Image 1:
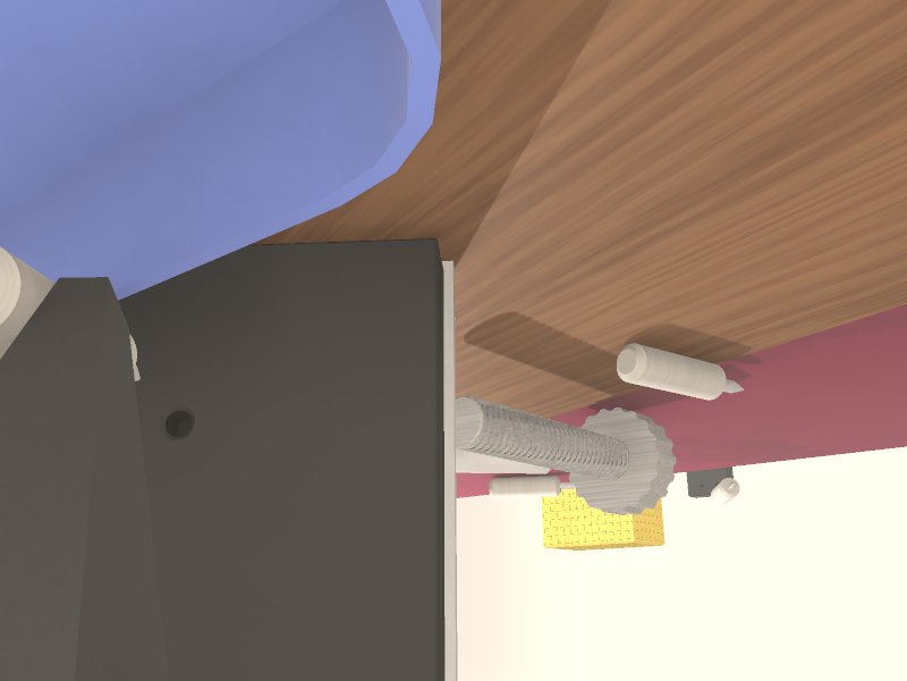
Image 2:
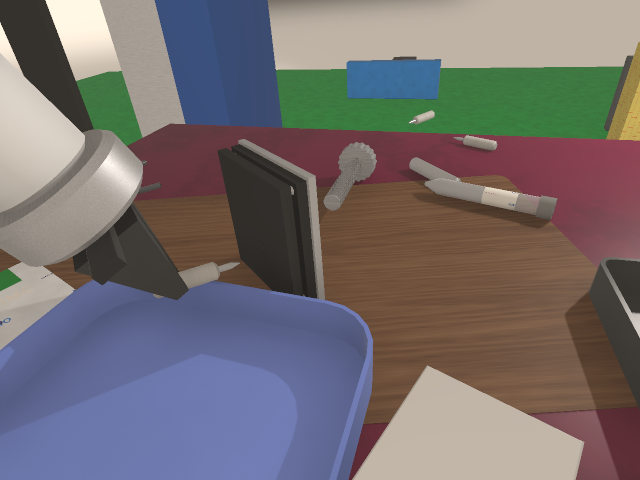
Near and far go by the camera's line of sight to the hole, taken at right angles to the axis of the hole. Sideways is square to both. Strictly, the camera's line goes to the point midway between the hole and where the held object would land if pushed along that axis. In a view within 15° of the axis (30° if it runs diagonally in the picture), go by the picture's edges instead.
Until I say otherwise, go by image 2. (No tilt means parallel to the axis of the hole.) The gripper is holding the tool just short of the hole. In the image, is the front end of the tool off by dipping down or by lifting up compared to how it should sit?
down
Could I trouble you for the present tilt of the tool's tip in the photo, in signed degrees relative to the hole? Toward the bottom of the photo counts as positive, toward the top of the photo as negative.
+6°
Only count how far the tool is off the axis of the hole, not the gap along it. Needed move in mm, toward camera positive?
2.1 mm
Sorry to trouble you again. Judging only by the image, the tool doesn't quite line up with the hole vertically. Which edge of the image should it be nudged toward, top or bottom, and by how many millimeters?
Top, 3.0 mm
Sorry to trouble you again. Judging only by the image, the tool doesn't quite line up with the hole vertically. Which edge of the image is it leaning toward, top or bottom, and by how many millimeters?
Bottom, 3.0 mm
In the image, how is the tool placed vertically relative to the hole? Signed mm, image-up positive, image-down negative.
-3.0 mm
